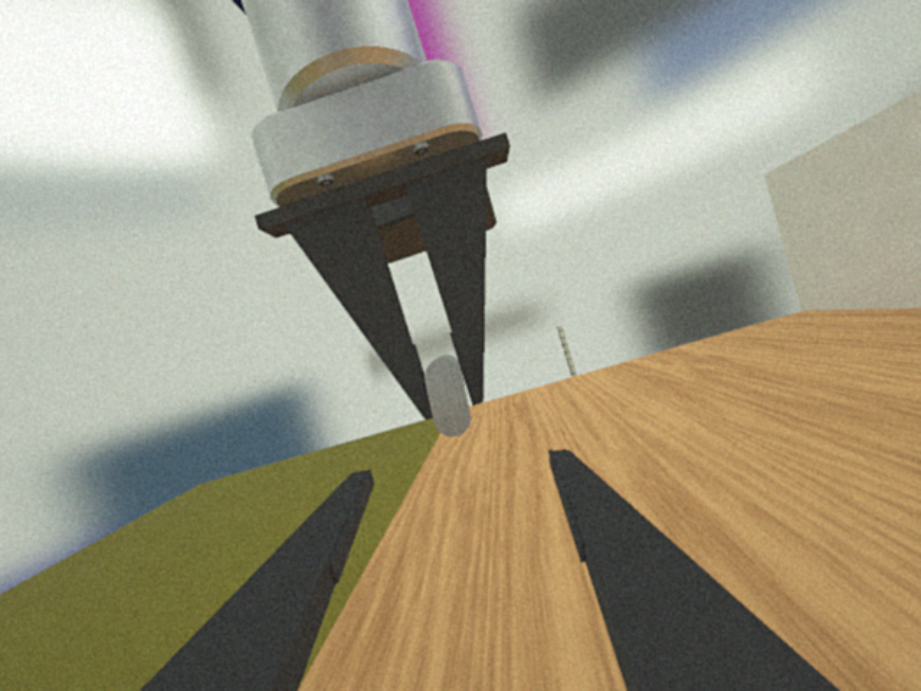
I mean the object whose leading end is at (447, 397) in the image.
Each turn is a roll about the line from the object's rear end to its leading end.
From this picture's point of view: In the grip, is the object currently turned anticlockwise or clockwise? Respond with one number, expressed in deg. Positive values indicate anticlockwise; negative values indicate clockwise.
-5
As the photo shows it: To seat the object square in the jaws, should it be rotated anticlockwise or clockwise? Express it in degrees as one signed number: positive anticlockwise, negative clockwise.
+5
